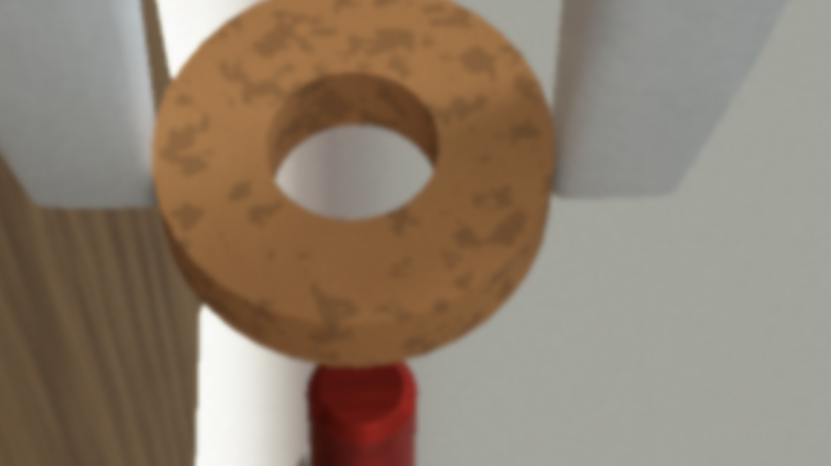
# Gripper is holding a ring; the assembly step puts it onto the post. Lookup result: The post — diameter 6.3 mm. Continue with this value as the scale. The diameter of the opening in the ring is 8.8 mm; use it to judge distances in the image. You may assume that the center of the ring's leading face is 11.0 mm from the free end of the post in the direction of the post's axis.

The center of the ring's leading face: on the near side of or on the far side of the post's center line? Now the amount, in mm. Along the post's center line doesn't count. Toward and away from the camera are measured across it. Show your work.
Leading end at [355, 195], post at [361, 386]
Gap along the axis ≈ 11.0 mm
Pushed straight on, it lands at [357, 300]
Its miss has a component of 86.3 px to the far side
Scale that way ≈ 15.43 px/mm
Offset = 86.3 / 15.43 = 5.6 mm
Answer: 5.6 mm to the far side
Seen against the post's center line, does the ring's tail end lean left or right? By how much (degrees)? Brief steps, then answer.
Leading end at [355, 195]
10 mm back along its center line: [349, 89]
If it were straight, that would be at [353, 82]
The difference has a component of 4.6 px left
At about 20.7 px/mm, that's 4.6 / 20.7 = 0.2 mm
Its tail end leans asin(0.2 / 10) = 1° that way, so its leading end points right
Answer: 1° left
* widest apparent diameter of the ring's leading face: 386 px
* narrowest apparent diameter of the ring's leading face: 331 px
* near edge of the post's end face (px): [362, 423]
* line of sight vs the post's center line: 28°
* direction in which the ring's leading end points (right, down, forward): [0.04, 0.45, 0.89]
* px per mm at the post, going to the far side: 15.8
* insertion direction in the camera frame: [0.02, 0.49, 0.87]
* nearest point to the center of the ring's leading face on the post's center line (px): [360, 286]
